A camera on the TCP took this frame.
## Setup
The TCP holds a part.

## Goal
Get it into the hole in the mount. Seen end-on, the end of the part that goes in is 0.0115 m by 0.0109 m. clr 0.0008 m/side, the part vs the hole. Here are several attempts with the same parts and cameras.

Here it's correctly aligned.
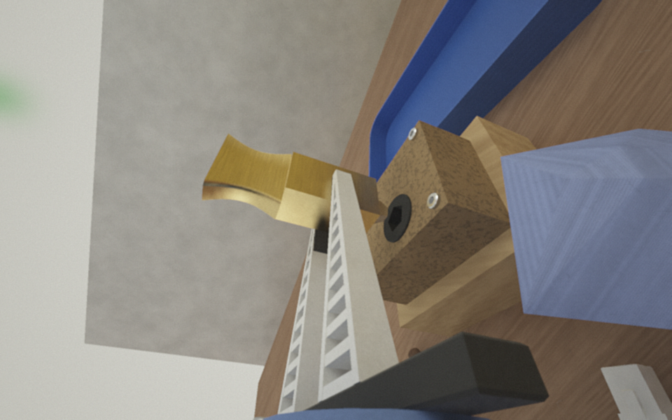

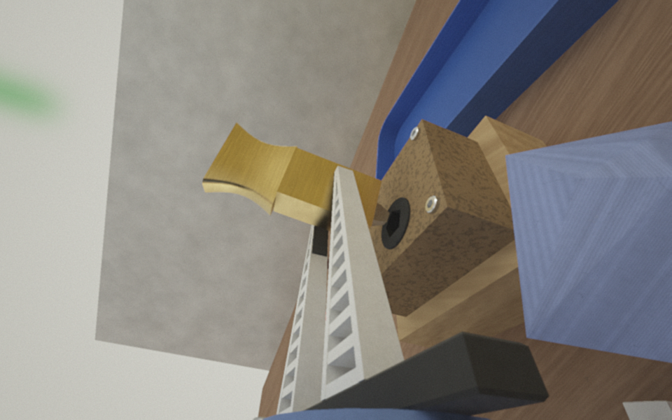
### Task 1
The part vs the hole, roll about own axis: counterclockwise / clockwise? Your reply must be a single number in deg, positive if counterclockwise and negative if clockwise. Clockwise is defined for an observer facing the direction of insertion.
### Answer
-18.2

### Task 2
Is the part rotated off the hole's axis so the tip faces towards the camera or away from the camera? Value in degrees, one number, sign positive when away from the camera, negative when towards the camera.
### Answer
-5.4

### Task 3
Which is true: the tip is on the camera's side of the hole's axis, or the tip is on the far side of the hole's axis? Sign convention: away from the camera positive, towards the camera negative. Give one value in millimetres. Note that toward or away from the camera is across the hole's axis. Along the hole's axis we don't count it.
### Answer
4.4
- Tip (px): (386, 217)
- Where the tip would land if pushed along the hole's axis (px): (390, 219)
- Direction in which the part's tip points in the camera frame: [0.93, 0.34, 0.12]
